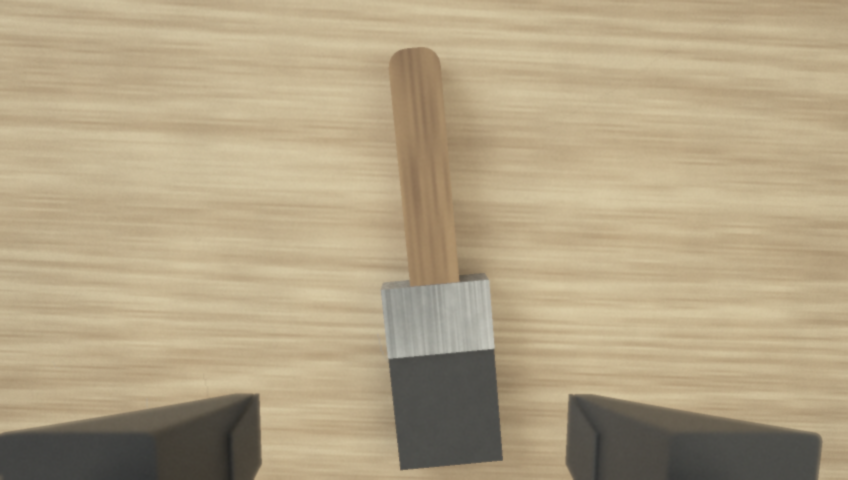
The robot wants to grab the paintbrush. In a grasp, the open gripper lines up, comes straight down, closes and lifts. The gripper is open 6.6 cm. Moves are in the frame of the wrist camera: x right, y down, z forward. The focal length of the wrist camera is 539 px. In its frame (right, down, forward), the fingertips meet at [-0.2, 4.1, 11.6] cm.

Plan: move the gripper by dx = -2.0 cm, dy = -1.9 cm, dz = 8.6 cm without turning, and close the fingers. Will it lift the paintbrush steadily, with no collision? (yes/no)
no

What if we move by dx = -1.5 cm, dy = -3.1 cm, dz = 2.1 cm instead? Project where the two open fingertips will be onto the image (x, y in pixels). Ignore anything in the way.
[228, 276] and [487, 277]

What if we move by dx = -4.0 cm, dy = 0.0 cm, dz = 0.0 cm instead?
[73, 428] and [380, 429]

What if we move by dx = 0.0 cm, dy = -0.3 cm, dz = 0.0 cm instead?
[260, 417] and [566, 417]
